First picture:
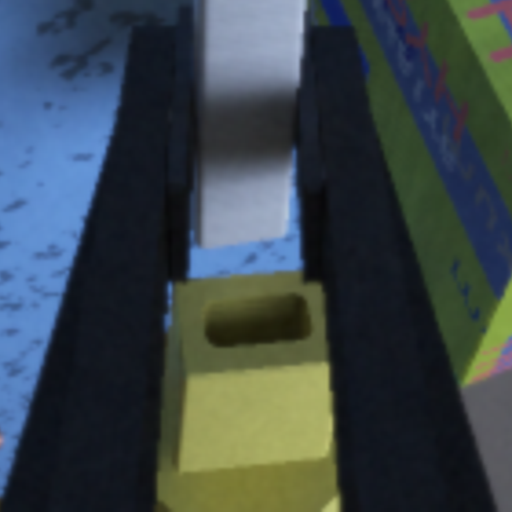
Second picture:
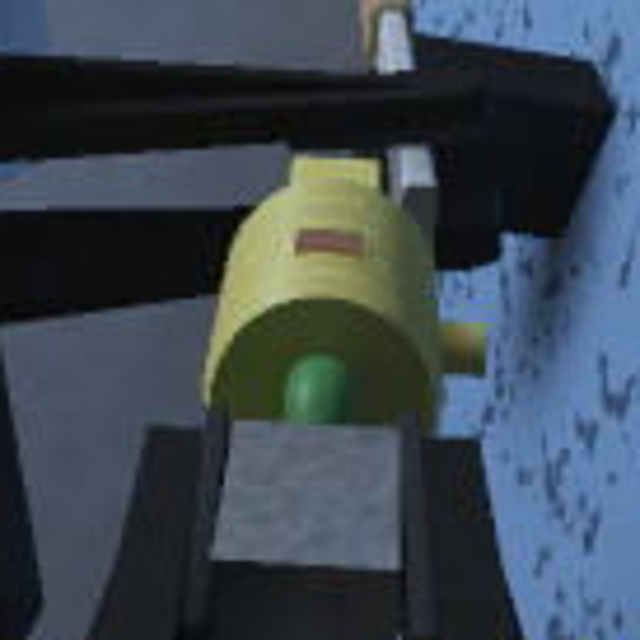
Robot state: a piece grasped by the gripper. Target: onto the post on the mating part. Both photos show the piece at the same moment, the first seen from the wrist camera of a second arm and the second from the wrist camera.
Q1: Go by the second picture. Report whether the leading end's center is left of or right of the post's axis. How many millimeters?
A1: left, 8.1 mm
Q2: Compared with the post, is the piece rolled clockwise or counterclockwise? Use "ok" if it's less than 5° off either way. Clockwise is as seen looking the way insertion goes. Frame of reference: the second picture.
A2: ok
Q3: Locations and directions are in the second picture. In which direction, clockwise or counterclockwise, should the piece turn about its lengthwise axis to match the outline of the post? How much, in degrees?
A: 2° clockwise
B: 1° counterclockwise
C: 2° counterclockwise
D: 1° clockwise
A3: A
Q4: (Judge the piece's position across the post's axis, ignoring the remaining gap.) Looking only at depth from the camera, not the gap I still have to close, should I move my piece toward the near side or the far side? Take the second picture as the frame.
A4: Toward the far side.
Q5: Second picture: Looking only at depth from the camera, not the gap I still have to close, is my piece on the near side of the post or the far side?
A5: It's on the near side.
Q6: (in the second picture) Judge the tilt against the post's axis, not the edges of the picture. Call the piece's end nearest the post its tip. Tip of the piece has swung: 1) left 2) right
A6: 2
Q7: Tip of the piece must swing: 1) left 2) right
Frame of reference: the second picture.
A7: 1
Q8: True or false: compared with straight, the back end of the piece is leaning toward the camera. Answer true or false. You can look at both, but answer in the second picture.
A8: false
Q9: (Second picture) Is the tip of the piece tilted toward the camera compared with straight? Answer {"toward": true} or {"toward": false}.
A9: {"toward": true}
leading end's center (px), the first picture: (257, 319)
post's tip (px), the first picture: (239, 225)
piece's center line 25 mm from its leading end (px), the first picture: (234, 485)
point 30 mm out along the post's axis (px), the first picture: (230, 405)
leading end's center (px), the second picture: (335, 220)
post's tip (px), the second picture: (417, 223)
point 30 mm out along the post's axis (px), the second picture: (440, 373)
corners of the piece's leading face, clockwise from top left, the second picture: (293, 155), (382, 159), (377, 284), (291, 279)
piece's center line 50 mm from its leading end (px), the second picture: (310, 553)
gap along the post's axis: 0.7 mm
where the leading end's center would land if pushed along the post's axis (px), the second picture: (335, 217)
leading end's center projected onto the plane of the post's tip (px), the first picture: (257, 315)
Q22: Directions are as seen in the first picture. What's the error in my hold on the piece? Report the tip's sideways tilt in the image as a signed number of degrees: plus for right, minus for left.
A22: 3°
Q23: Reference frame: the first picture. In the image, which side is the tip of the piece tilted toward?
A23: Right
